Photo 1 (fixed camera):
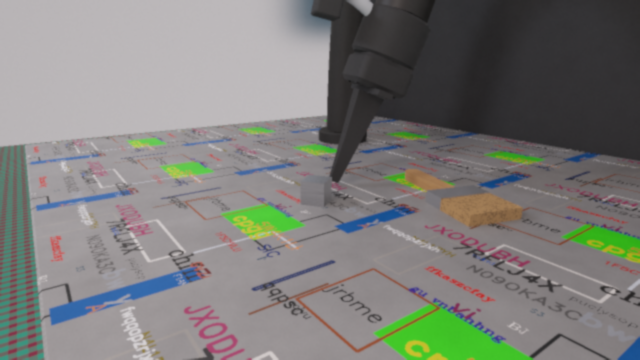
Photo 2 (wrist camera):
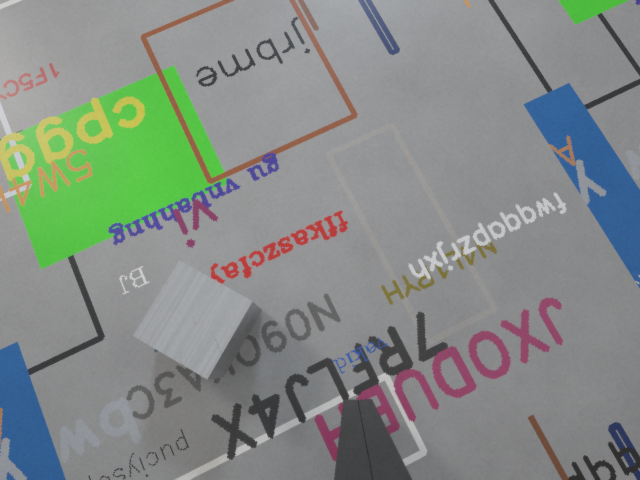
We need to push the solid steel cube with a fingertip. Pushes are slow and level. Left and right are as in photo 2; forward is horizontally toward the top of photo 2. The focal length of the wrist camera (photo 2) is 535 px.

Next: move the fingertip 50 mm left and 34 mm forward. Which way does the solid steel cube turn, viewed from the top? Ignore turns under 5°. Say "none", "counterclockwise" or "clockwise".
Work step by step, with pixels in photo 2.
The push goes from [357, 413] to [205, 307].
In photo 2, it goes mostly left.
The center of mass is at [202, 321]. Projected to the push's height, it's at [206, 323].
The push's line passes above the center of mass.
Pushing left, above the center of mass, turns it counterclockwise.
Answer: counterclockwise

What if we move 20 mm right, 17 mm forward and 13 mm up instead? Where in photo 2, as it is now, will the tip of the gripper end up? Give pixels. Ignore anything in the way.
[427, 359]

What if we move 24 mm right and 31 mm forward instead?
[430, 315]
